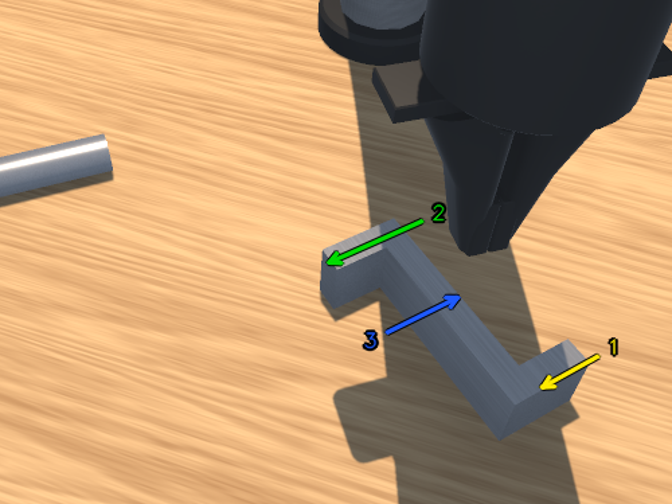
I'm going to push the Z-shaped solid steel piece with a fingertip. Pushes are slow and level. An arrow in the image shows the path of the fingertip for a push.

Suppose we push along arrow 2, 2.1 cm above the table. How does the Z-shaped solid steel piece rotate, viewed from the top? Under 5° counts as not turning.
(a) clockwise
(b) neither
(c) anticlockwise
c

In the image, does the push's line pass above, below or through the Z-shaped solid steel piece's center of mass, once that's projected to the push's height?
Above it

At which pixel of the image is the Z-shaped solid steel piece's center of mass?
[443, 323]

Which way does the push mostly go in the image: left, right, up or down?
left

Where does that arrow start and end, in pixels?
From [421, 221] to [329, 262]
